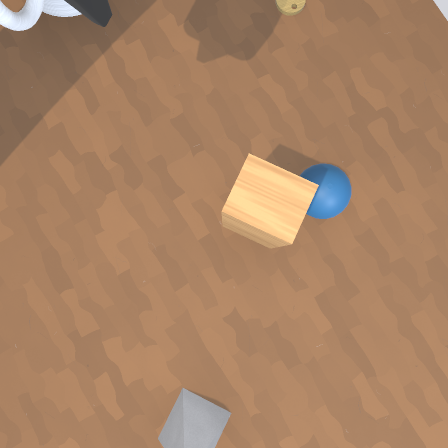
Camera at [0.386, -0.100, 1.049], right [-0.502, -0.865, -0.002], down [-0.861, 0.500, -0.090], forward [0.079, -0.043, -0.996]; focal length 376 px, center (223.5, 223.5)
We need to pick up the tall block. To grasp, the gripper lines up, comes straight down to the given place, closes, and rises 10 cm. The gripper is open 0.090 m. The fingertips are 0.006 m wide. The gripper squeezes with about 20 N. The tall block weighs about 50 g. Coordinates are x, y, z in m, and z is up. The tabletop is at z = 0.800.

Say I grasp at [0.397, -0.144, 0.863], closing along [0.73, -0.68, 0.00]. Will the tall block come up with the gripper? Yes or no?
Yes
